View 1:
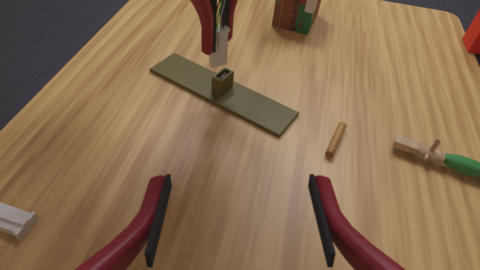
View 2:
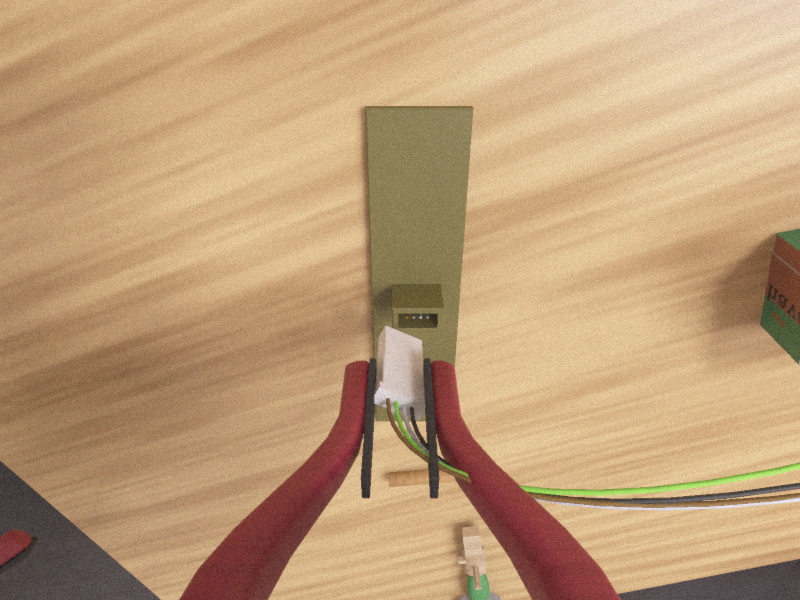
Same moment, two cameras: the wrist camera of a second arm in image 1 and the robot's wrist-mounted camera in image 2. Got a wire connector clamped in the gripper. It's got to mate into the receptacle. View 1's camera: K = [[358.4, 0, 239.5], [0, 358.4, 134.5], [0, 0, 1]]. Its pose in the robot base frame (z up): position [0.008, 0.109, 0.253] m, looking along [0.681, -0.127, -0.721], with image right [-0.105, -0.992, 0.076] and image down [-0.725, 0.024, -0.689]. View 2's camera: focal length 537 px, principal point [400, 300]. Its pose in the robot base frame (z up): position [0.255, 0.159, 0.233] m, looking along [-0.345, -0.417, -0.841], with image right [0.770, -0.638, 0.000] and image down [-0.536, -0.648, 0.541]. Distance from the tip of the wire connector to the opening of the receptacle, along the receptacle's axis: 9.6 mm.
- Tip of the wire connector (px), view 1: [218, 64]
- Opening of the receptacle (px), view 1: [223, 73]
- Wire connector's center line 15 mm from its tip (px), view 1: [218, 44]
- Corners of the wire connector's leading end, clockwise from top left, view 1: [208, 65], [224, 60], [227, 64], [212, 68]
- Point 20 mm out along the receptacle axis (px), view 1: [224, 48]
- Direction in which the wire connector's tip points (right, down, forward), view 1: [-0.06, 0.69, 0.72]
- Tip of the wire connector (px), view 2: [400, 338]
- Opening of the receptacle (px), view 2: [417, 320]
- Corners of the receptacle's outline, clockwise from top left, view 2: [397, 313], [438, 313], [437, 327], [397, 327]
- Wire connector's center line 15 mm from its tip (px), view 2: [400, 374]
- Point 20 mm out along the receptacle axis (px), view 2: [419, 366]
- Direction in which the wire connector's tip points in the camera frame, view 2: [0.01, -0.52, 0.85]
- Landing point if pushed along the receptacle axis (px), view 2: [400, 318]
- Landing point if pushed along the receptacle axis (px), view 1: [217, 76]
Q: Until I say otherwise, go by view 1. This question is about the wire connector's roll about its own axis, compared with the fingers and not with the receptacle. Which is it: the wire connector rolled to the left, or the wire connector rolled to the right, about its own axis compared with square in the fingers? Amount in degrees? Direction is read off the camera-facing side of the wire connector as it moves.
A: 26° left
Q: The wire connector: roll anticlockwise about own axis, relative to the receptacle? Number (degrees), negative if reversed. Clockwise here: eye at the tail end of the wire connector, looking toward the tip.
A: -26
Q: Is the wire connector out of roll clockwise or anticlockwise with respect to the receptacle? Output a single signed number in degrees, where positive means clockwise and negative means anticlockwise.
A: 26
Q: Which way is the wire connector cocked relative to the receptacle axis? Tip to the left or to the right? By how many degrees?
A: 1° right
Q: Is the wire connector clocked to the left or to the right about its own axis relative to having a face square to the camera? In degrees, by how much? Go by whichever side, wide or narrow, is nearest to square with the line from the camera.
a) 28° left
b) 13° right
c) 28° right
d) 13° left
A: c
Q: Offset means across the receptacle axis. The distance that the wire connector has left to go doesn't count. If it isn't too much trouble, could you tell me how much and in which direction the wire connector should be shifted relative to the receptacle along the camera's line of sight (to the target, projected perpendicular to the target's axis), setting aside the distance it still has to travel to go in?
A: 3.6 mm away from the camera
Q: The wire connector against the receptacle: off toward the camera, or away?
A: toward the camera
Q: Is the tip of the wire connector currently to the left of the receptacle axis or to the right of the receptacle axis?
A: Left
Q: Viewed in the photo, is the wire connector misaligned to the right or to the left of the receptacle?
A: Left
